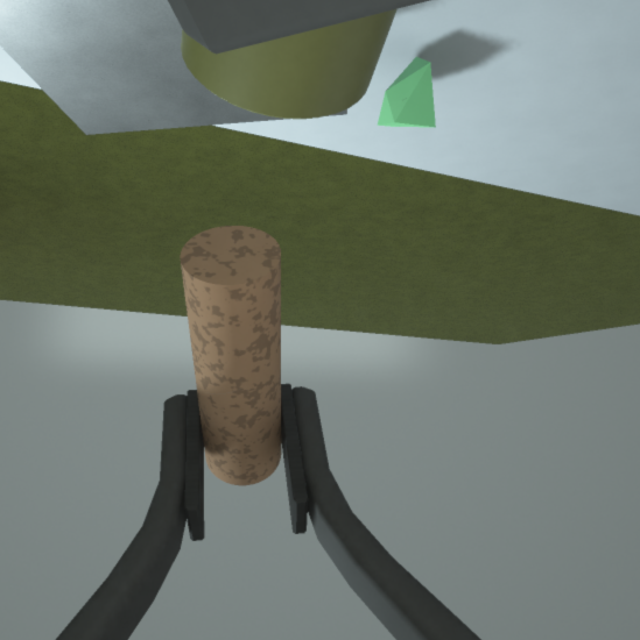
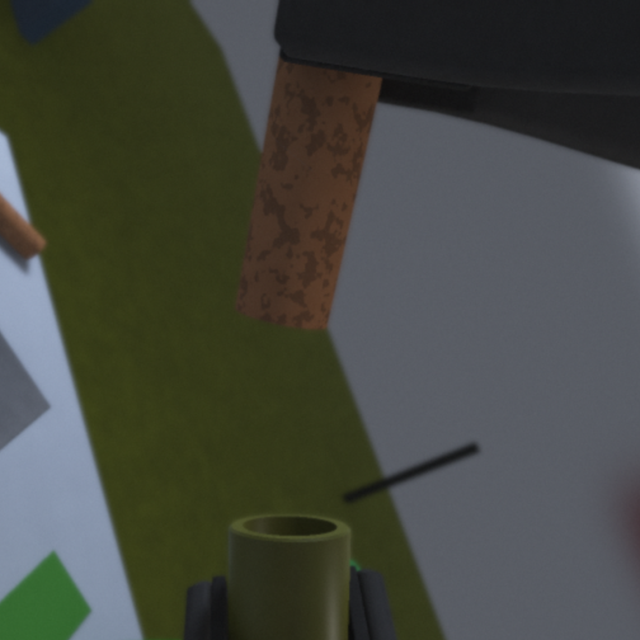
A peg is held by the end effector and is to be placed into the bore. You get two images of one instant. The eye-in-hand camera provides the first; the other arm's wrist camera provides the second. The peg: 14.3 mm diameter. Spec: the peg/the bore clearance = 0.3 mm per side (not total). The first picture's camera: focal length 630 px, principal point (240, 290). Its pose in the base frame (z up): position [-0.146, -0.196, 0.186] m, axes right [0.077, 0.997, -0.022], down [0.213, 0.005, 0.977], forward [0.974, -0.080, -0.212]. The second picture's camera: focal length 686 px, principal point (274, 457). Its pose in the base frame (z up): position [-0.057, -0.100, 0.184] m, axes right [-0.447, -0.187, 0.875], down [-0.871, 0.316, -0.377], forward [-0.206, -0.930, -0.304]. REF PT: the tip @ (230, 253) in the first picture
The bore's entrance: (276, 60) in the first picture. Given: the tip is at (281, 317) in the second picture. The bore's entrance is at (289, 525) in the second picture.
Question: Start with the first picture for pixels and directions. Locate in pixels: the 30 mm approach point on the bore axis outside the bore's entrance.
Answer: (232, 254)
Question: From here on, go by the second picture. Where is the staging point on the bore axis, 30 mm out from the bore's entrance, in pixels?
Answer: (293, 331)
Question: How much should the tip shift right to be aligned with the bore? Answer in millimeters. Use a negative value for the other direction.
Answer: 2
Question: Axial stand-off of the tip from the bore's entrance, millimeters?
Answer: 32 mm
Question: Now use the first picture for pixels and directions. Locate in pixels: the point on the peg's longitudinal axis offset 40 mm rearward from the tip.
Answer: (241, 430)
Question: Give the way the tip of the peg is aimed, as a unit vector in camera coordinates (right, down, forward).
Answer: [-0.04, -0.77, -0.63]
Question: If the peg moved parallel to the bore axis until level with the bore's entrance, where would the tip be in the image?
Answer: (275, 49)
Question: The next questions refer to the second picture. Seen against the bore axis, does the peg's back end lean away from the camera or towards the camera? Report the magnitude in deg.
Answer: towards, 14°
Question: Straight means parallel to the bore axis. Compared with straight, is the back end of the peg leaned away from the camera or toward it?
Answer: Toward the camera
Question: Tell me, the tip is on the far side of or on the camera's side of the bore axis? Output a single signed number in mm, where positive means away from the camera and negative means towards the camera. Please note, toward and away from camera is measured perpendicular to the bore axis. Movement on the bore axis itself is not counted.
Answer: 0
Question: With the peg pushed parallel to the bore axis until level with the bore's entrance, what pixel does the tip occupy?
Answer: (277, 524)
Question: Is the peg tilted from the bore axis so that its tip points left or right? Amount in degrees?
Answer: left, 10°
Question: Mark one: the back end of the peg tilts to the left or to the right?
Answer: right
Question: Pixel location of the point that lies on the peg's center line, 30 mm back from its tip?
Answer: (323, 101)
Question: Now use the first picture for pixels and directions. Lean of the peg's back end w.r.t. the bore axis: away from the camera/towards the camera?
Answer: towards
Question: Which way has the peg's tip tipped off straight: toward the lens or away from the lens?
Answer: Away from the lens, by 12°.
